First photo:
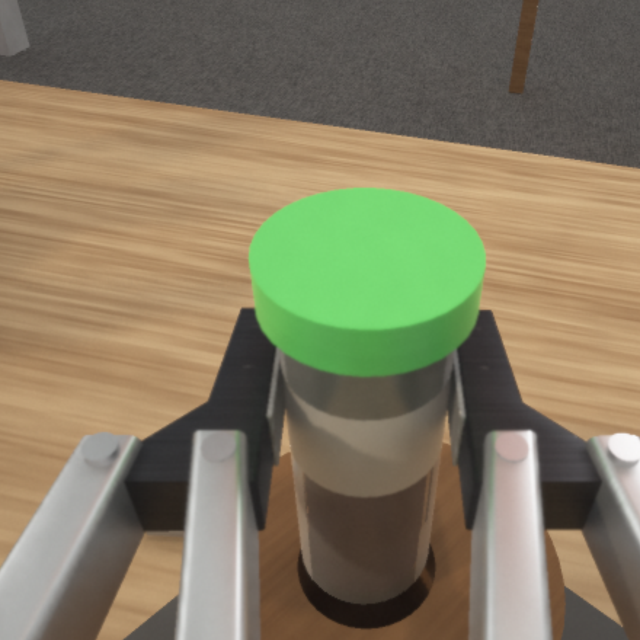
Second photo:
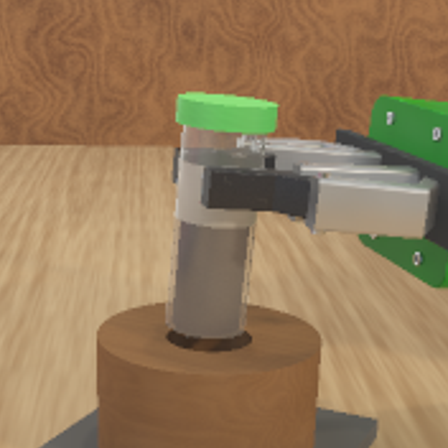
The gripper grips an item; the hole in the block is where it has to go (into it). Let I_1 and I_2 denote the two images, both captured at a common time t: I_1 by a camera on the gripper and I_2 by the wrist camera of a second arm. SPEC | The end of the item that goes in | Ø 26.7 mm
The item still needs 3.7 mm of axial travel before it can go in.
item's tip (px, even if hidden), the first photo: (365, 545)
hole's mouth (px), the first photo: (366, 562)
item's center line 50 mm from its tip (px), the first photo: (366, 384)
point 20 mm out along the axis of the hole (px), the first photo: (369, 505)
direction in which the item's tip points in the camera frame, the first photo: [-0.03, 0.73, 0.68]
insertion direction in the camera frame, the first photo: [-0.05, 0.77, 0.64]
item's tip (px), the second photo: (205, 327)
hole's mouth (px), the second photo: (209, 337)
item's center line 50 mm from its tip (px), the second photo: (219, 182)
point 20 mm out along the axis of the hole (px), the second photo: (211, 280)
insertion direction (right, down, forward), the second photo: [-0.06, 0.93, 0.36]
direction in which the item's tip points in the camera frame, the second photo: [-0.12, 0.93, 0.35]
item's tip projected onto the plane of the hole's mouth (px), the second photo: (204, 337)
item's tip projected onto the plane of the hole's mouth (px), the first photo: (364, 555)
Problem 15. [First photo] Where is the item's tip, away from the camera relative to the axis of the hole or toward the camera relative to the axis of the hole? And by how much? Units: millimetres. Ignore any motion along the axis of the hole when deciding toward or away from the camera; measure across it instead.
away, 1.7 mm
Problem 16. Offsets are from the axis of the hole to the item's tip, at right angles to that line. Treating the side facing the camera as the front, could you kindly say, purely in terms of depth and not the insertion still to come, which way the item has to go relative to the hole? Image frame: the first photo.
Toward the front
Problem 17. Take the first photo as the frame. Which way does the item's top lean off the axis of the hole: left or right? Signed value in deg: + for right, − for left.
-1
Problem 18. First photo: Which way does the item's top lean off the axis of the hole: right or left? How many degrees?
left, 1°
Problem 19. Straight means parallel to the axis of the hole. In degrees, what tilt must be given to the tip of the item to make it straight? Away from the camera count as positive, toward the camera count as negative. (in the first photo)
-3°
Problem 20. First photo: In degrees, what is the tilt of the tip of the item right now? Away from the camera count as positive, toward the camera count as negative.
+3°
